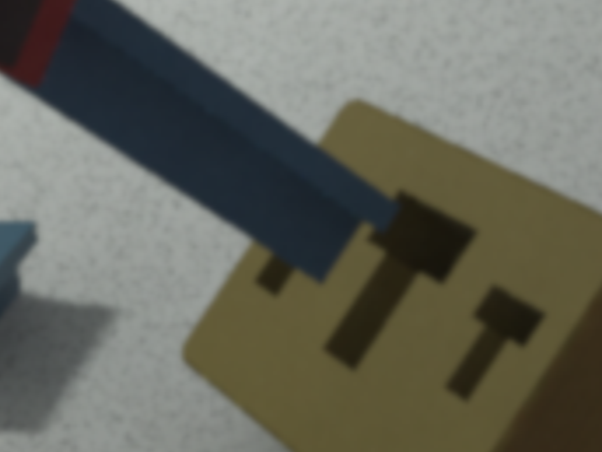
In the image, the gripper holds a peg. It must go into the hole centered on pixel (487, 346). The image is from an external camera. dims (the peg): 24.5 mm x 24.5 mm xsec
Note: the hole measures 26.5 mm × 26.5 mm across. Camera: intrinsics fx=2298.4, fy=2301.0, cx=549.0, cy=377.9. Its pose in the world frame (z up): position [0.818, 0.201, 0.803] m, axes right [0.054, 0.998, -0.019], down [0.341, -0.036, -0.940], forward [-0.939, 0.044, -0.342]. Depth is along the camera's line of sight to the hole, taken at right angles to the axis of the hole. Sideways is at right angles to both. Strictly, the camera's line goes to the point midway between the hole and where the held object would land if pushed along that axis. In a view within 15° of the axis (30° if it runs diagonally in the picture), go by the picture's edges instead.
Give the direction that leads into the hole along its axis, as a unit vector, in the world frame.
[-0.33, 0.69, -0.64]
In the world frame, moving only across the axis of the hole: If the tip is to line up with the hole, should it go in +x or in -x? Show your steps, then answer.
Move down in the image ≈ 2.4 mm, along [0.25, -0.59, -0.76]
Move away from the camera ≈ -19.0 mm, along [-0.91, -0.41, 0.02]
x: 2.4 × 0.25 + -19.0 × -0.91 = 17.9 mm
Answer: +x
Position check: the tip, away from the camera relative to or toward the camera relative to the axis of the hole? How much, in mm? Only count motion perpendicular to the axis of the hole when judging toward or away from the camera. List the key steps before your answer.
Tip at [340, 232], hole at [487, 346]
Gap along the axis ≈ 37.4 mm
Pushed straight in, it lands at [457, 313]
Its miss has a component of 43.1 px away from the camera
Scale that way ≈ 2.27 px/mm
Offset = 43.1 / 2.27 = 19.0 mm
Answer: away, 19.0 mm
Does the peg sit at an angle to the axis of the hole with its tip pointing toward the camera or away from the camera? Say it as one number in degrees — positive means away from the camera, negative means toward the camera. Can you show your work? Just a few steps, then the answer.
If it were straight, the peg would be seen about 62° from end-on
It's seen about 48° from end-on
Its rear end leans 62 - 48 = 14° toward the camera, so its tip points away from the camera
Answer: 14
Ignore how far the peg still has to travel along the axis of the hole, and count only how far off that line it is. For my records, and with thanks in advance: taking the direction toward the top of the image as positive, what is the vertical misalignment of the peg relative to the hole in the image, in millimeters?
+2.4 mm
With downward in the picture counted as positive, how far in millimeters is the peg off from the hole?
-2.4 mm
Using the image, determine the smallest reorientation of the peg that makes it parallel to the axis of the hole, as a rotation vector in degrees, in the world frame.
[4, -9, -11]
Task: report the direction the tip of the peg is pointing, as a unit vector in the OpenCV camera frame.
[0.55, 0.38, 0.75]
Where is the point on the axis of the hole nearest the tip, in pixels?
[367, 264]
